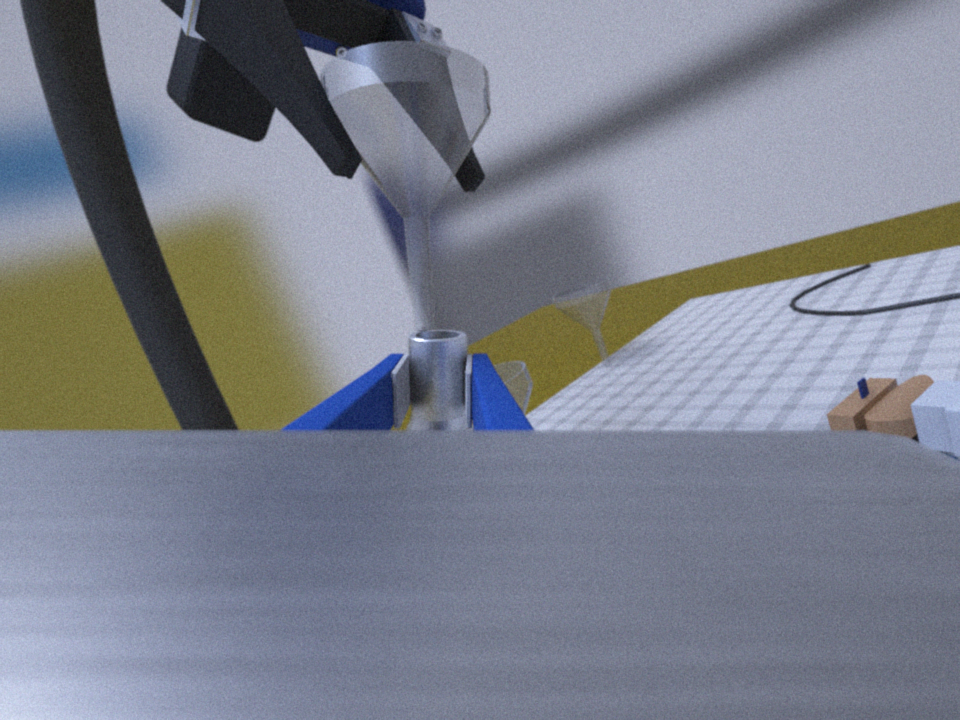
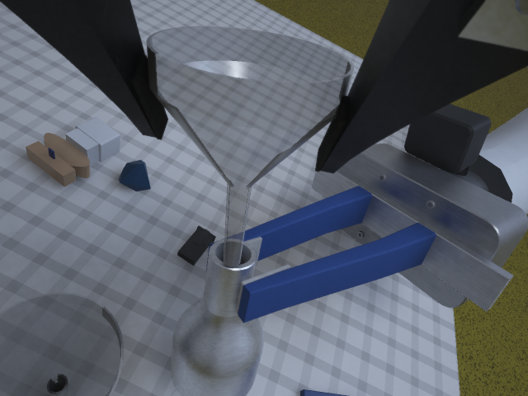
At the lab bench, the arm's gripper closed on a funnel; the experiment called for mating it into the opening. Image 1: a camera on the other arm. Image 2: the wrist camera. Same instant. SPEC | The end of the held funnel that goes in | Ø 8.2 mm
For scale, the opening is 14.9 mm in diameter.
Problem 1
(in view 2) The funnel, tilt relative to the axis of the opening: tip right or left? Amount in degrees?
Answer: Right, 3 deg

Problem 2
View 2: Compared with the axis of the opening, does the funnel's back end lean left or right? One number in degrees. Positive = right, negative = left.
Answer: -3

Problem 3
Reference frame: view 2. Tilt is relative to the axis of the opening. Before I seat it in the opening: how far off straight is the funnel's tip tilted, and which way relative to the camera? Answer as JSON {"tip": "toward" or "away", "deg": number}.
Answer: {"tip": "away", "deg": 6}

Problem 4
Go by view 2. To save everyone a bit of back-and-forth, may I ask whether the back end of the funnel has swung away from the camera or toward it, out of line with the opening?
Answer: Toward

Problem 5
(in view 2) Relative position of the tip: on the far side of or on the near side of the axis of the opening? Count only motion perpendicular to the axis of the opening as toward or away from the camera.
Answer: Near side

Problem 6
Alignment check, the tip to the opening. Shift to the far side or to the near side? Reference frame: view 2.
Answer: Far side
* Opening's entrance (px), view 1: [437, 334]
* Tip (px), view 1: [424, 330]
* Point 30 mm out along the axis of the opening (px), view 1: [435, 242]
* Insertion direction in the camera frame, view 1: [0.00, 0.97, 0.23]
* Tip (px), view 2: [231, 260]
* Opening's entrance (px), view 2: [233, 252]
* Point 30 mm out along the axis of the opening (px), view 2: [244, 189]
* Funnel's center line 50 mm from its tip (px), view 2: [243, 147]
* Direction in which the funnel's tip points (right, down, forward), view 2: [-0.12, 0.80, 0.58]
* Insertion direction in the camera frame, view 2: [-0.17, 0.85, 0.49]
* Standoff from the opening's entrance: 0.8 mm
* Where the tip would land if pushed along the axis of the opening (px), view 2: [231, 262]
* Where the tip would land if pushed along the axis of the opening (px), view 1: [424, 332]
